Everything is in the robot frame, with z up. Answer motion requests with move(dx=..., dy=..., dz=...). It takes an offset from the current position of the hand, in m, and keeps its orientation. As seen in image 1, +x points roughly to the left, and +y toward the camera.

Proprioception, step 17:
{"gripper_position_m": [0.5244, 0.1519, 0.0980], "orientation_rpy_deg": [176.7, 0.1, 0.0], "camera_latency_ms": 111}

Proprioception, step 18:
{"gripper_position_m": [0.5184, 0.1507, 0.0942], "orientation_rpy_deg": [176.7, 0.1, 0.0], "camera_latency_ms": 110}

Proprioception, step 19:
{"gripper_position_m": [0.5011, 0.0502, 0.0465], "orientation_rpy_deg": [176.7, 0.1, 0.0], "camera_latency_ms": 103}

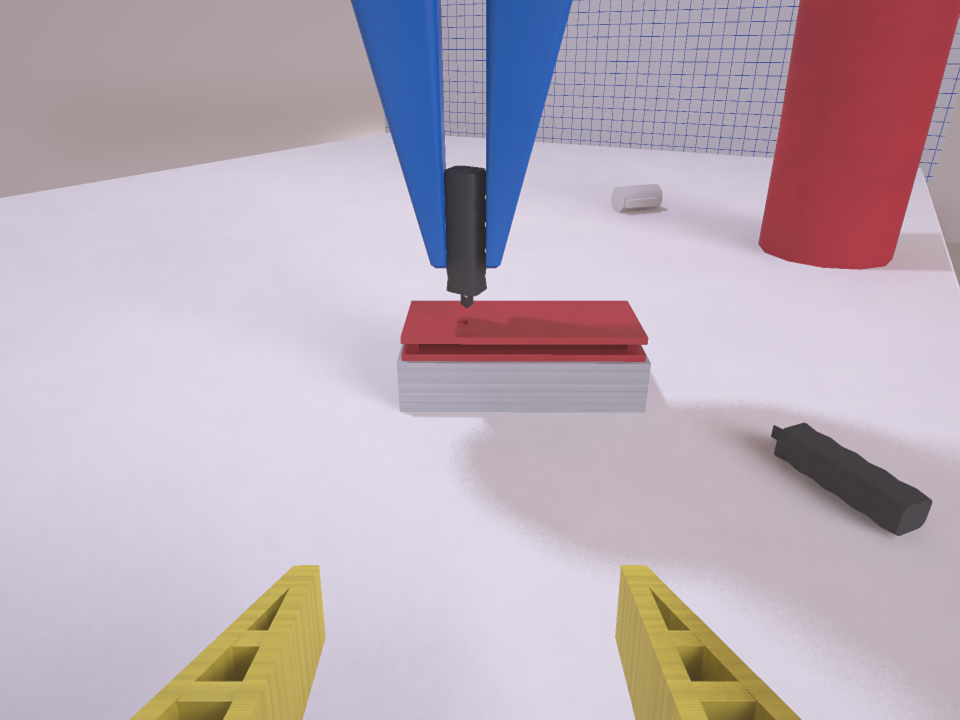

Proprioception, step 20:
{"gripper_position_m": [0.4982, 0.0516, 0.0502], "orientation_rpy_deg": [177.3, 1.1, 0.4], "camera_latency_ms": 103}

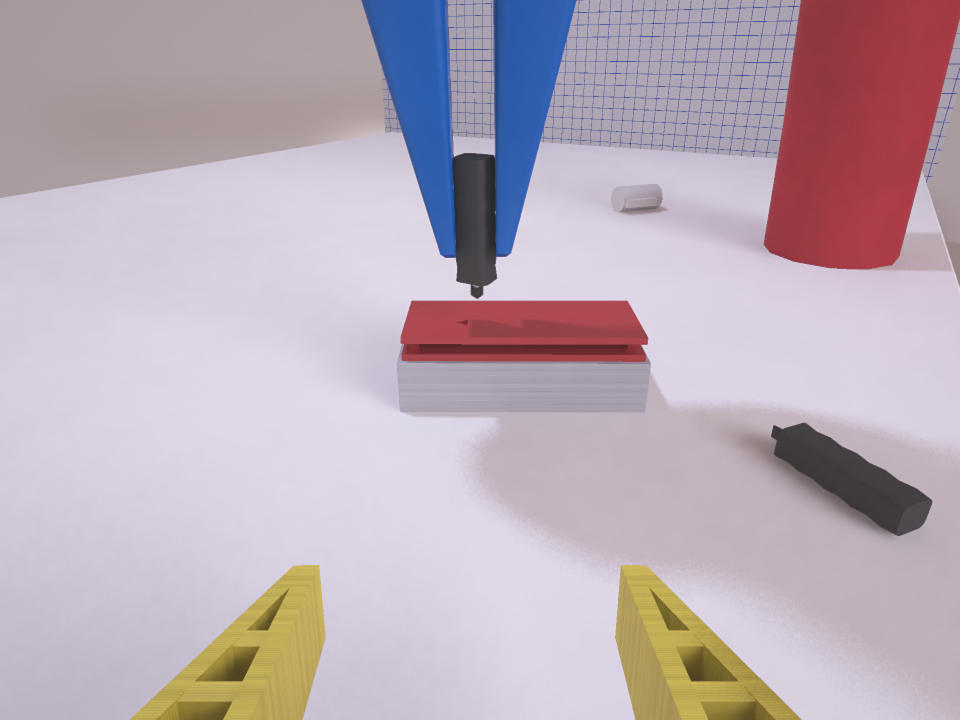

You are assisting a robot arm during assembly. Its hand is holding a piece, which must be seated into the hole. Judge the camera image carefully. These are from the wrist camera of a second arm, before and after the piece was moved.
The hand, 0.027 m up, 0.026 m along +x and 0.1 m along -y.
move(dx=0.0260, dy=-0.1000, dz=0.0270)
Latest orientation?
[177.3, 1.1, 0.4]
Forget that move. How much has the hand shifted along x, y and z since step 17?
[-0.0262, -0.1003, -0.0478]
